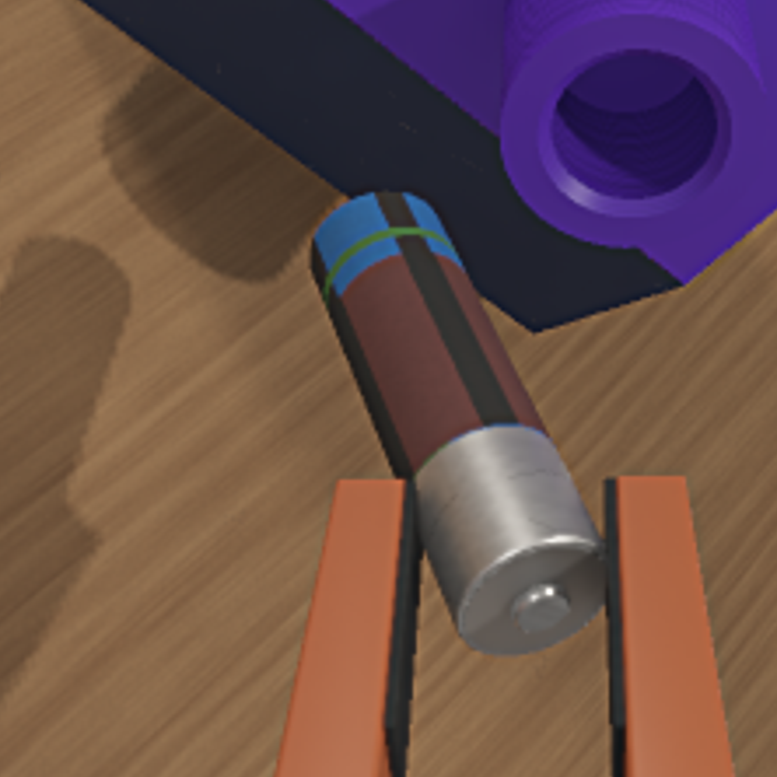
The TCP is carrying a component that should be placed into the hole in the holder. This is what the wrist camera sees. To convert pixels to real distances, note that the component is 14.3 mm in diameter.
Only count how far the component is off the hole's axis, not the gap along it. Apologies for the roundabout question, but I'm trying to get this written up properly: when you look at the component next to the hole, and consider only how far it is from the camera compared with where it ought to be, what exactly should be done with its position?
Move it closer to the camera
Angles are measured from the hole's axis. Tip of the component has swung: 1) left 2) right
1
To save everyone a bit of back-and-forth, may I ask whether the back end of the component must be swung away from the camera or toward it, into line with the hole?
Toward
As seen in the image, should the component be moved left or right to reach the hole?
Right
